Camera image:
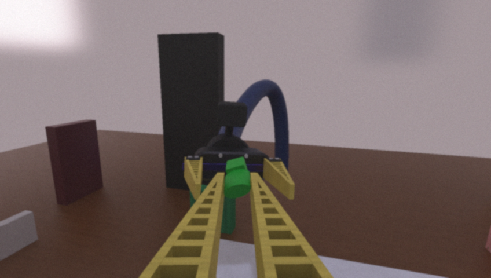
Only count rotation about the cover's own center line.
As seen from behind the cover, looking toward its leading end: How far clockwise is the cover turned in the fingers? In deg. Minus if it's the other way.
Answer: -16

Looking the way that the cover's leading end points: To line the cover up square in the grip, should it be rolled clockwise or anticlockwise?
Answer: clockwise

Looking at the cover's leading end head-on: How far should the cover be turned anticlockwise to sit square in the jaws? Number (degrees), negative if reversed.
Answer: 16

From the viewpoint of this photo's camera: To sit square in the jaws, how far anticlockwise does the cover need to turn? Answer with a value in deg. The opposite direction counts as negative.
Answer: -16
